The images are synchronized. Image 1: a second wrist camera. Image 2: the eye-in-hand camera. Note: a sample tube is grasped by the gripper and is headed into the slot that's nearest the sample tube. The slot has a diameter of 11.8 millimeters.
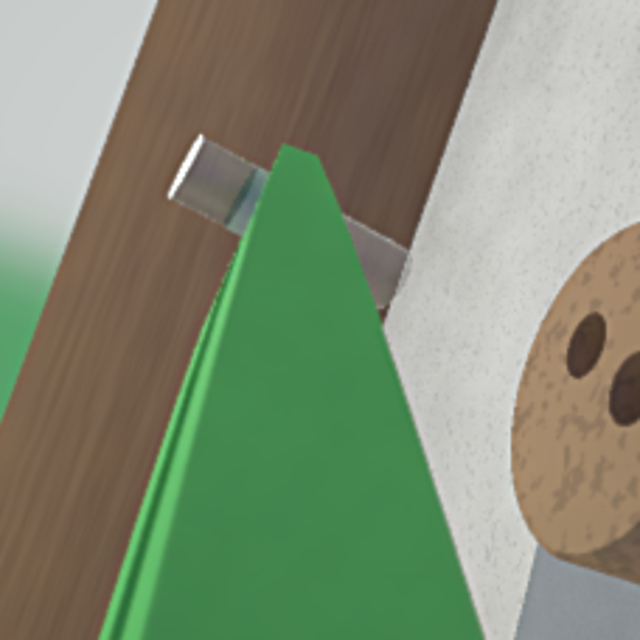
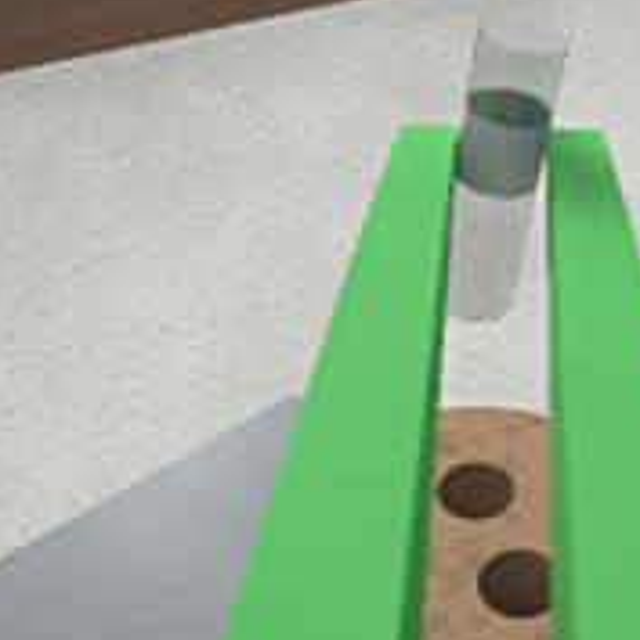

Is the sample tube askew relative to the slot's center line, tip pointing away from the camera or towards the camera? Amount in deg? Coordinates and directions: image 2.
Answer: Towards, 1°
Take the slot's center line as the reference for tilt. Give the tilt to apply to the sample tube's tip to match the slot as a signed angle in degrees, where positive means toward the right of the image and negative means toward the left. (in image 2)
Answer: +8°
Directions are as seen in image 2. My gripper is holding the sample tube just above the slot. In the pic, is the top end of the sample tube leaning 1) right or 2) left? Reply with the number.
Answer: 1
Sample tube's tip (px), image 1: [395, 280]
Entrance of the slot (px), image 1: [585, 345]
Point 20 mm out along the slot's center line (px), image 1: [480, 306]
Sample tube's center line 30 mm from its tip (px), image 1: [232, 192]
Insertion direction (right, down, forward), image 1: [0.92, 0.34, 0.18]
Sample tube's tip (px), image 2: [471, 301]
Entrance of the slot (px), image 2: [476, 490]
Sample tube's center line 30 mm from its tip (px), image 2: [511, 96]
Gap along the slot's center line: 34.8 mm
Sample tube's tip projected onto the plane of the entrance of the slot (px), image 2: [469, 490]
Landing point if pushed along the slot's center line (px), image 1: [582, 349]
